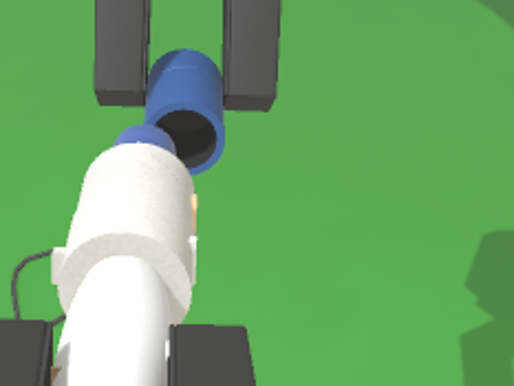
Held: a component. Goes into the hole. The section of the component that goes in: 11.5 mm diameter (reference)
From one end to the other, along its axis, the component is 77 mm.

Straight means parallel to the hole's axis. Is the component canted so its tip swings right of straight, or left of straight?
Right
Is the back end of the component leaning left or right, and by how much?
Left, 2°
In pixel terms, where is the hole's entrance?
[183, 139]
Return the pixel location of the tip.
[144, 151]
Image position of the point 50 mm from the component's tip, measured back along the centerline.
[120, 318]
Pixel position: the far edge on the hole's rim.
[182, 169]
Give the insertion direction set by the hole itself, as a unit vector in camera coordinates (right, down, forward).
[0.04, -0.31, 0.95]
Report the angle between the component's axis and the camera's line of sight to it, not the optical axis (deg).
28 degrees
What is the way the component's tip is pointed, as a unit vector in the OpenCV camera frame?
[0.07, -0.31, 0.95]
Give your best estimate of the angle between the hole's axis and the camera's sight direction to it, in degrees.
27 degrees
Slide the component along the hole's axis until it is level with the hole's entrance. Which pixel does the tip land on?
[145, 134]
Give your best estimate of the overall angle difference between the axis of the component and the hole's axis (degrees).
2 degrees
